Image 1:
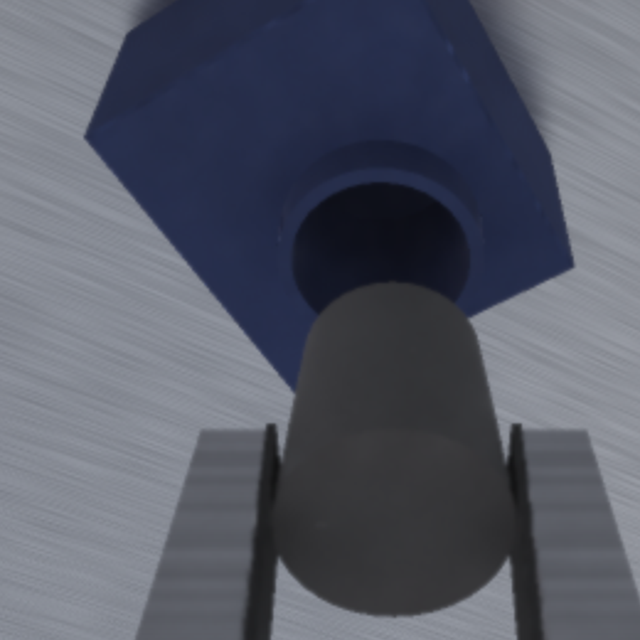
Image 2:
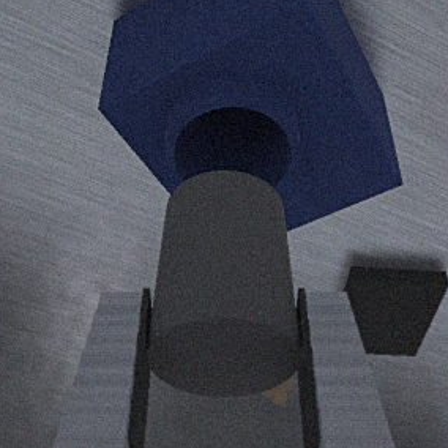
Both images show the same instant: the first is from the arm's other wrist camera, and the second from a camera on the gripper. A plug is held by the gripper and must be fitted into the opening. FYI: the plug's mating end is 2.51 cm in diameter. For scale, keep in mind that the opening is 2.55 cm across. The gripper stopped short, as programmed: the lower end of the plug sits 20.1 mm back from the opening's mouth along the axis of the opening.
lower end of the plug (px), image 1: [392, 361]

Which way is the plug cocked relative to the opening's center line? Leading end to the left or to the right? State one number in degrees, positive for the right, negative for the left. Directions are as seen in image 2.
0

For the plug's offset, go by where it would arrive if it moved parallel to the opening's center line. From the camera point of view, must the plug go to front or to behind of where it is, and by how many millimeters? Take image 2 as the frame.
To behind, 2.2 mm

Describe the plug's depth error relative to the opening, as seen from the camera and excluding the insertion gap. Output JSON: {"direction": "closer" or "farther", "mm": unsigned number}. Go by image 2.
{"direction": "closer", "mm": 2.2}
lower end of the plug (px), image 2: [224, 213]
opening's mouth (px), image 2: [232, 157]

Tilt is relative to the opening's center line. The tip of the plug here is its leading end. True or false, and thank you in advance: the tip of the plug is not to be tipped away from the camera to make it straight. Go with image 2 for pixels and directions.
False

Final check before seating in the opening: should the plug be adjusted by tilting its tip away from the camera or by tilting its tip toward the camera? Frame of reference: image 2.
It should be adjusted by tilting its tip 5° away from the camera.

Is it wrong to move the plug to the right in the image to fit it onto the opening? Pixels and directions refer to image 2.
No
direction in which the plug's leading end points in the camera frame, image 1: [-0.01, -0.62, 0.78]
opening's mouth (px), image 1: [380, 263]
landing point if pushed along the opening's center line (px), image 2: [225, 148]
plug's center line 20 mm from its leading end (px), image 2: [224, 295]
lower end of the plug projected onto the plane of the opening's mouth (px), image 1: [392, 277]
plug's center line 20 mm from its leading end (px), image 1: [393, 452]
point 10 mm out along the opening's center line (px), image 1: [380, 303]

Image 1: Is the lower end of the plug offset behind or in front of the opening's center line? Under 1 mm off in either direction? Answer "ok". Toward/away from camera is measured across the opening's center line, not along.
behind

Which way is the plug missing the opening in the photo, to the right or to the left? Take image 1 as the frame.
It's missing it to the right.
